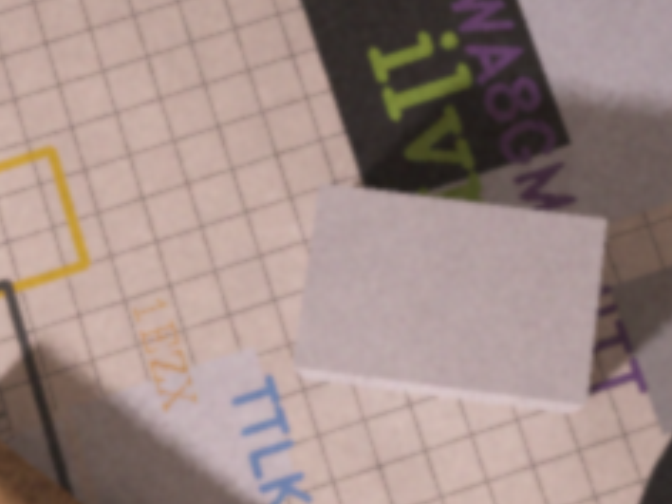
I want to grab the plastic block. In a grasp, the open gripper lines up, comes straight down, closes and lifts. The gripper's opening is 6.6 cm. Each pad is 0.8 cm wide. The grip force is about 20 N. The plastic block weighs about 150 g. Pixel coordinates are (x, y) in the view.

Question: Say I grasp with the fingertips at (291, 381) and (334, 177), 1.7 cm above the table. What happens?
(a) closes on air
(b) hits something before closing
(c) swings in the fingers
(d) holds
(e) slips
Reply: d
